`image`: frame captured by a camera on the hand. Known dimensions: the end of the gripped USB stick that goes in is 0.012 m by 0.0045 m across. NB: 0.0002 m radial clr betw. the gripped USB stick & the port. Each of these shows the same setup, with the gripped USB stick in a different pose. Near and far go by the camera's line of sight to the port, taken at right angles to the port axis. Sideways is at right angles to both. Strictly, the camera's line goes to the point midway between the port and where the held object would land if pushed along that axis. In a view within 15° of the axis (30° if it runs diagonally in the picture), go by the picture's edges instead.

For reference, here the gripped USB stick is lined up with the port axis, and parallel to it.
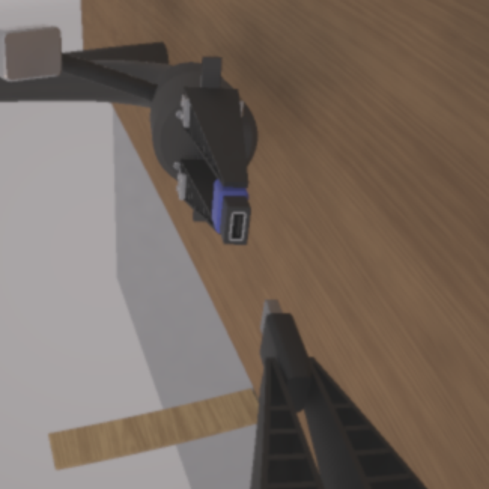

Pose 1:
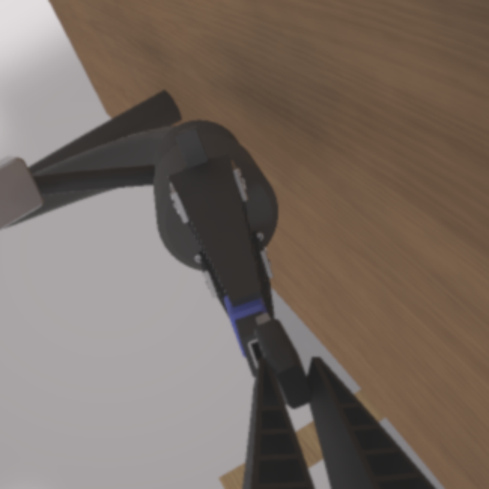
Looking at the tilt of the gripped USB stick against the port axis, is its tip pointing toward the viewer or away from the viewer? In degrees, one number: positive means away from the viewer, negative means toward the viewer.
9

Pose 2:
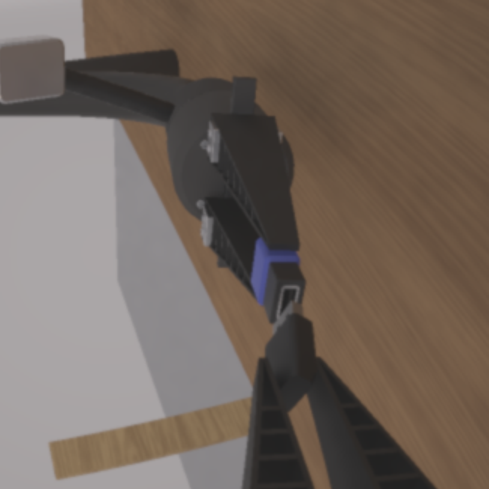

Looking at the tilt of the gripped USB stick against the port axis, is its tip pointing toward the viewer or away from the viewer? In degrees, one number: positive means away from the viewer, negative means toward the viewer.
6

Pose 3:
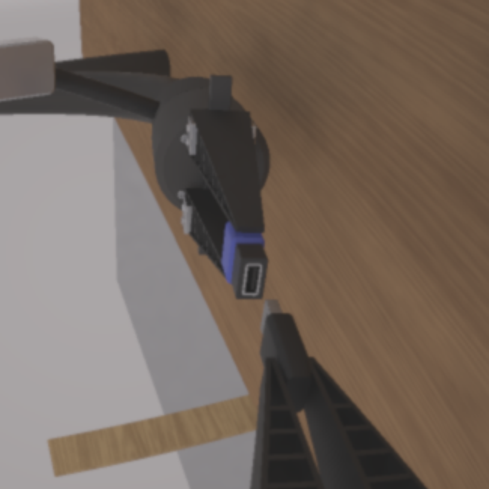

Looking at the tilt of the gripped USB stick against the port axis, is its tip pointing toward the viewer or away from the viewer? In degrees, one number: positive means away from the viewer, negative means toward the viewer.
0
